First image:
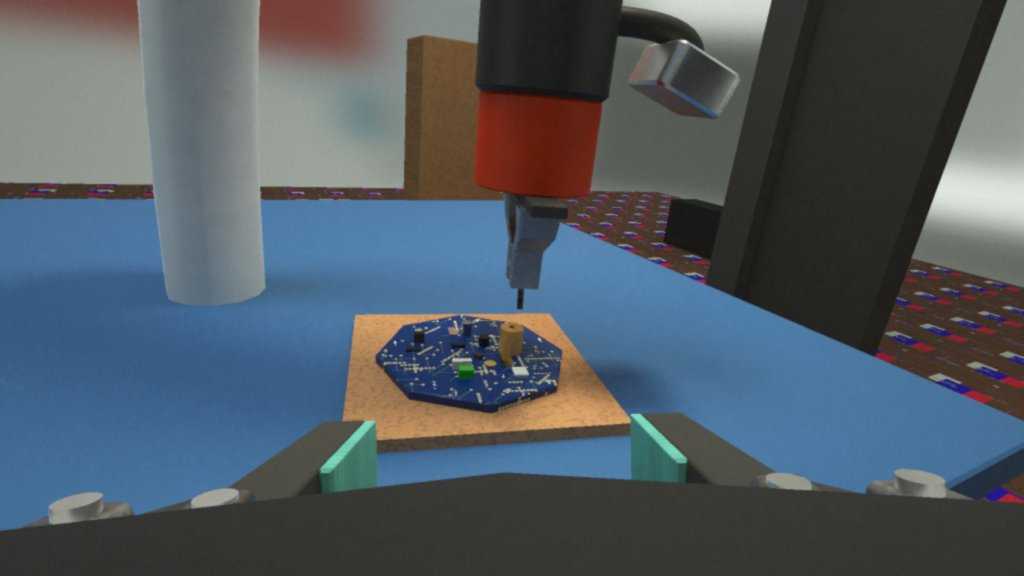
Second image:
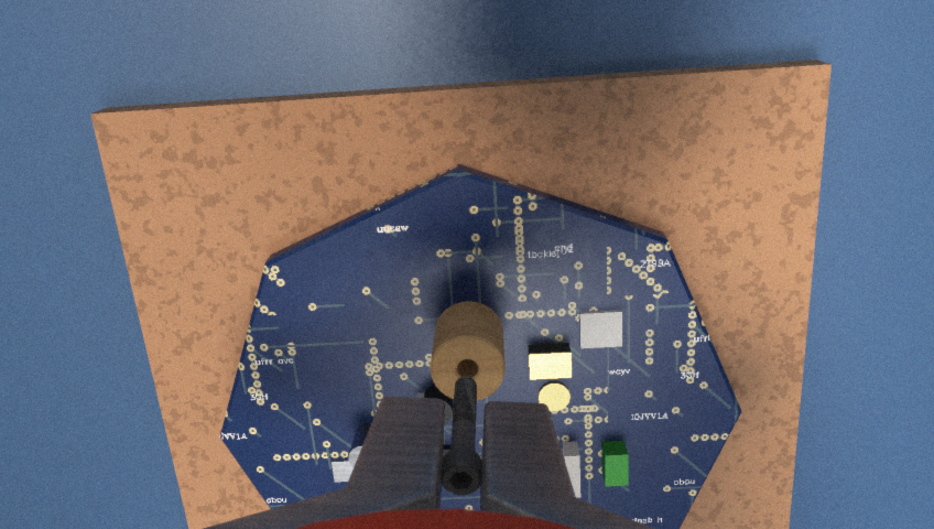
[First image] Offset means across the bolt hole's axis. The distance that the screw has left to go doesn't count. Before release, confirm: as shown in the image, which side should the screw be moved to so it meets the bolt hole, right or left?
Left
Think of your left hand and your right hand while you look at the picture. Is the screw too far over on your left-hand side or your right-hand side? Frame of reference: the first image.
It's too far over on the right-hand side.
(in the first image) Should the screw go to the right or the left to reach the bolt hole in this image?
The left
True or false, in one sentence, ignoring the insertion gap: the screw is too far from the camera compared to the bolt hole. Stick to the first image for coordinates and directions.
True, it is too far from the camera.
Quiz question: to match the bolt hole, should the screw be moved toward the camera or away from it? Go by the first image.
Toward it
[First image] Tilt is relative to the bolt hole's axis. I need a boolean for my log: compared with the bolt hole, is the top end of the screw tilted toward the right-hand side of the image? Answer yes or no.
no
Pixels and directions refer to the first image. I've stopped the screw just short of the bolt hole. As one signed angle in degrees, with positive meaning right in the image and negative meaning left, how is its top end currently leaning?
-2.8°
